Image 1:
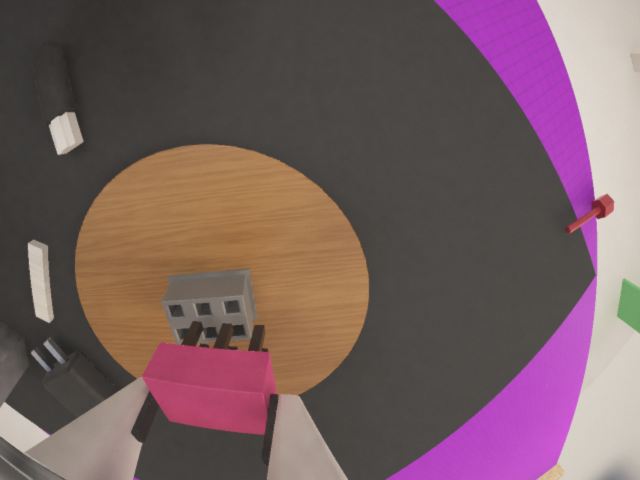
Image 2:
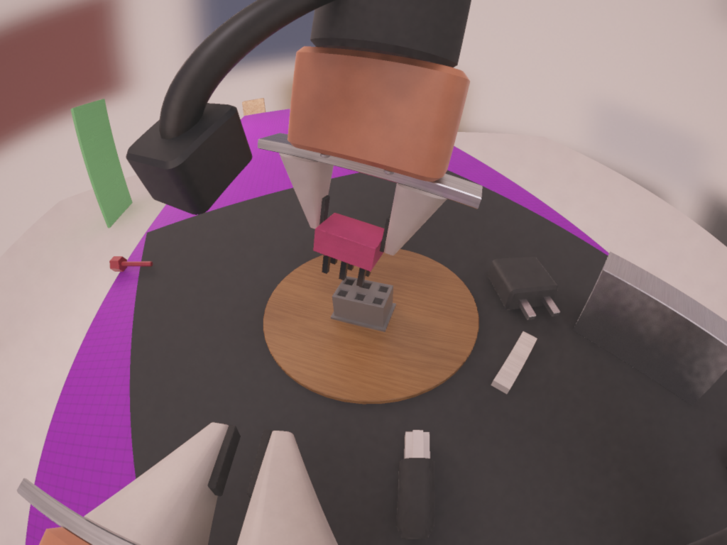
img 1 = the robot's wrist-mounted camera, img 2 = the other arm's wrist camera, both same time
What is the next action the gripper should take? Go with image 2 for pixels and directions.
Tilt the held connector's rear end 11° to the left, pivoting on its leading end. Shift the held connector 10.2 mm to the right and 4.9 mm toward the viewer. Then push it straight in.
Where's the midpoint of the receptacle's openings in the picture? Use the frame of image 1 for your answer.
(206, 322)
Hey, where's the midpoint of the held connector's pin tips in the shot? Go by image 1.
(231, 338)
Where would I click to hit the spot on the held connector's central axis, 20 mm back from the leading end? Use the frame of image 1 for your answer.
(217, 379)
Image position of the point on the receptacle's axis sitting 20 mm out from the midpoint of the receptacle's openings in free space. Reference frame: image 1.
(198, 354)
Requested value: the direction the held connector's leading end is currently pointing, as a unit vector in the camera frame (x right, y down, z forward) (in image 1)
[0.00, -0.43, 0.90]
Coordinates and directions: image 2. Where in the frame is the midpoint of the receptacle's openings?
(363, 290)
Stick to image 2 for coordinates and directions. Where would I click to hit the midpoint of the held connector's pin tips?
(346, 273)
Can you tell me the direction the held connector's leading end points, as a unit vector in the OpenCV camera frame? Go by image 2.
[-0.16, 0.80, 0.59]
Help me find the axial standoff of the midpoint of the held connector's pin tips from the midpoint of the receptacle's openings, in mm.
11.2
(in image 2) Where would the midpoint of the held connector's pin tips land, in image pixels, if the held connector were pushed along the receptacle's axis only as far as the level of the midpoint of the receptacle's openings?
(347, 286)
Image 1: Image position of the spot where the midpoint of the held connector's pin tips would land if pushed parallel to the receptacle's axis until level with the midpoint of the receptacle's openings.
(233, 321)
